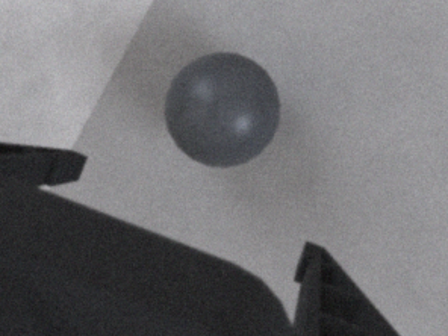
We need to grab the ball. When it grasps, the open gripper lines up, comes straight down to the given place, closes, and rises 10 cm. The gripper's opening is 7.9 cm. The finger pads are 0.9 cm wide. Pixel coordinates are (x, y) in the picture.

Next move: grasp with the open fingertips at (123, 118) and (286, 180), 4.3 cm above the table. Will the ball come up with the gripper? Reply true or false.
false
